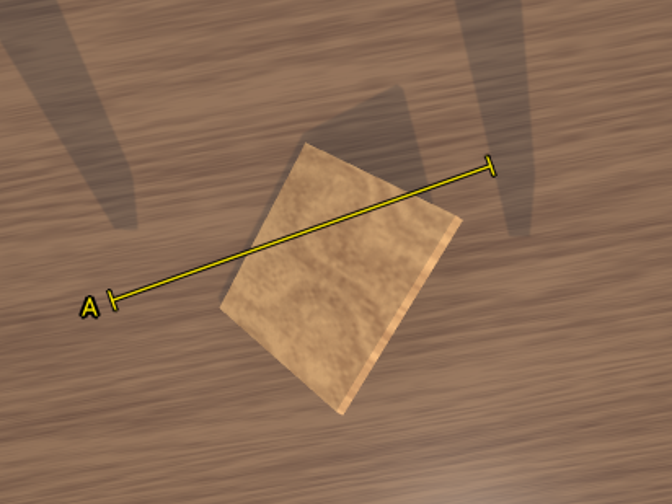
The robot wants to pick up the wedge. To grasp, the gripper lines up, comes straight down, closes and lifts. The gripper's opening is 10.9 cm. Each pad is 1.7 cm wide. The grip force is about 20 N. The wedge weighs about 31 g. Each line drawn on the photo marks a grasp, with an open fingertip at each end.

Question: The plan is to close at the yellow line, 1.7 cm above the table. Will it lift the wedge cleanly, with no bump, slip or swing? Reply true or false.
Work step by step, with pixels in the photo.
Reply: Open fingertips: (112, 300) and (490, 165)
Way in: clear.
The fingers overlap it by 1.6 cm from their tips.
They meet a corner or a slope.
That's too steep for friction to hold.
Answer: false
